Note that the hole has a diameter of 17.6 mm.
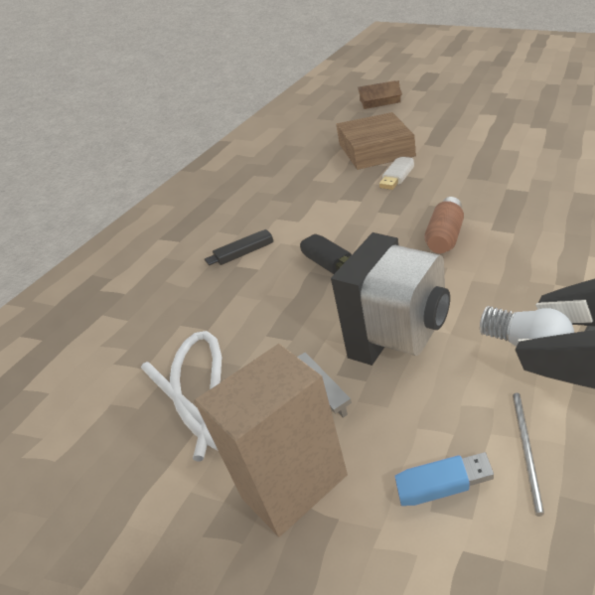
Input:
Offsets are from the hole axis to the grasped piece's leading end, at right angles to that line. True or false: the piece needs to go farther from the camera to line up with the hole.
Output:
False
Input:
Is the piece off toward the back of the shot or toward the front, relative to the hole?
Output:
Toward the back
